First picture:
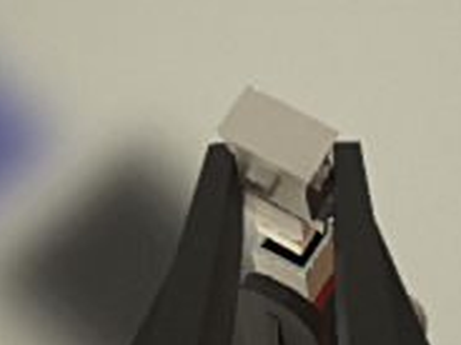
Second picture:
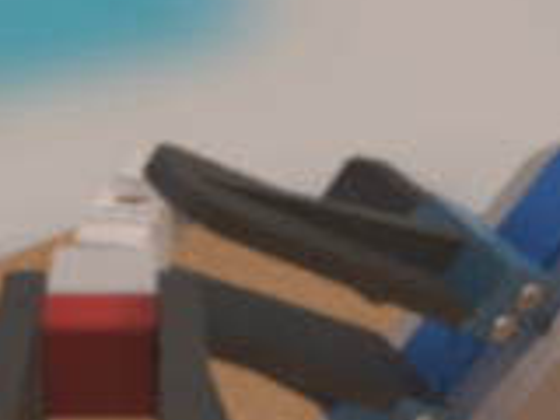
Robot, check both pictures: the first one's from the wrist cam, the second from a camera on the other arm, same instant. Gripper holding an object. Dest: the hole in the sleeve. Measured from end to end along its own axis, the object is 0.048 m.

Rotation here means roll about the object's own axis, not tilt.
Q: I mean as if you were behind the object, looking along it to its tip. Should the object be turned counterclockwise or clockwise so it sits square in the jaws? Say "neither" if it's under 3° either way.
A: Counterclockwise
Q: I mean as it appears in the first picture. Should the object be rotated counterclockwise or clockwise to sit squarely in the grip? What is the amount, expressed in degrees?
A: Counterclockwise, 31°
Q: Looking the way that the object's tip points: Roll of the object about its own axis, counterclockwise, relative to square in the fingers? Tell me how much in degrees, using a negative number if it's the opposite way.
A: -31
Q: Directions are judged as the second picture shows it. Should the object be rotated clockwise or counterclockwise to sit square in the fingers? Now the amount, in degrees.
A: Clockwise, 31°
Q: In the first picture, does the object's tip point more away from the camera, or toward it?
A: Away
